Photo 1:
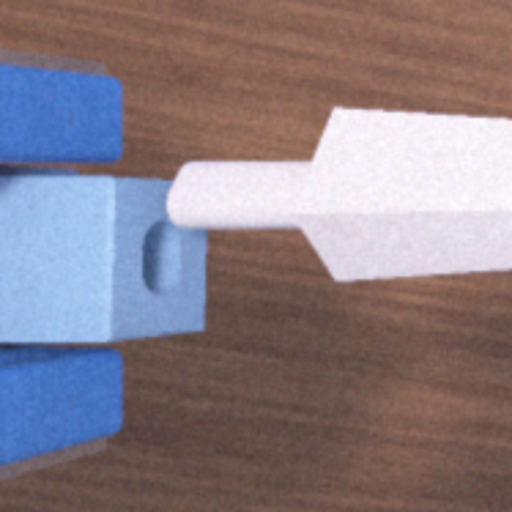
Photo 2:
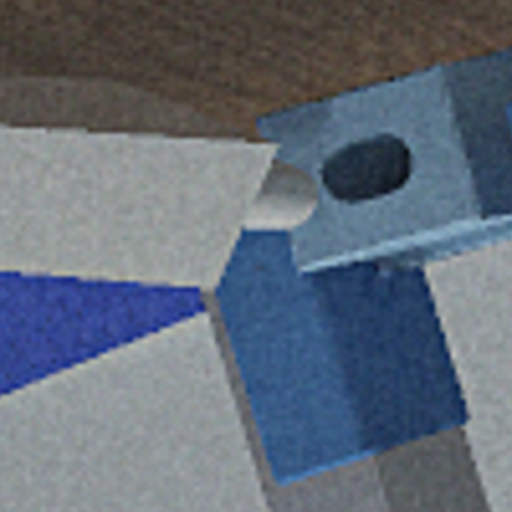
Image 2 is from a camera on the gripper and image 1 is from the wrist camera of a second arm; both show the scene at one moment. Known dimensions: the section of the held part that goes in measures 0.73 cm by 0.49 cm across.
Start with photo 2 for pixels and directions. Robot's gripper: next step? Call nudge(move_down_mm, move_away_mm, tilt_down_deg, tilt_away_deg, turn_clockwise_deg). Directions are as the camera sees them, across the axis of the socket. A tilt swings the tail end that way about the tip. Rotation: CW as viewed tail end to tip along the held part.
nudge(-1.0, -6.2, 7, -1, -37)
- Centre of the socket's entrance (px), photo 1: x=161, y=257
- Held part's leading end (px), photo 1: x=186, y=195
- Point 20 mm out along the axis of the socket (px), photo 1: x=358, y=257
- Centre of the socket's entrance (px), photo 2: x=366, y=168
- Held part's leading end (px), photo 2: x=276, y=192
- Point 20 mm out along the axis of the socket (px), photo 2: x=228, y=185
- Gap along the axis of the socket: 2 mm
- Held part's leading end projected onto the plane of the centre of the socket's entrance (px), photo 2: x=292, y=190
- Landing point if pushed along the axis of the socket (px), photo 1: x=163, y=195
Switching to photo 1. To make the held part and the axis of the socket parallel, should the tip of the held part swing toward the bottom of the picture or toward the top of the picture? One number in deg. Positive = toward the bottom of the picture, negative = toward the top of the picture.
0
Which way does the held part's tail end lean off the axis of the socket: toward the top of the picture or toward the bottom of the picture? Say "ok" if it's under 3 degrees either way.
ok
